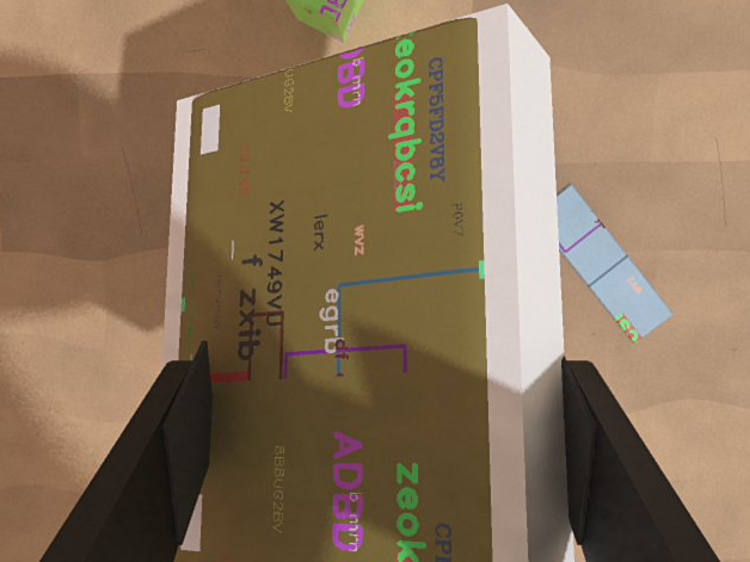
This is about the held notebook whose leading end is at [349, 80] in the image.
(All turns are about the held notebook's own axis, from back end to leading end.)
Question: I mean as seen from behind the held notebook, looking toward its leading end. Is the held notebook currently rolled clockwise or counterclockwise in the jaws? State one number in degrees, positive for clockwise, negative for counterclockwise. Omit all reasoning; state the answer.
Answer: -30

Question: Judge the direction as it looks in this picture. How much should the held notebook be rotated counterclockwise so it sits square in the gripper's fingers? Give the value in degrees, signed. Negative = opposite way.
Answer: -30

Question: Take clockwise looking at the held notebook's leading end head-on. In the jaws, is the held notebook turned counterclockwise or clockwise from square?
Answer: Clockwise

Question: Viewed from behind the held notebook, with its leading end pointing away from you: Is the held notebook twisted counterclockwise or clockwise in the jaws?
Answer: Counterclockwise
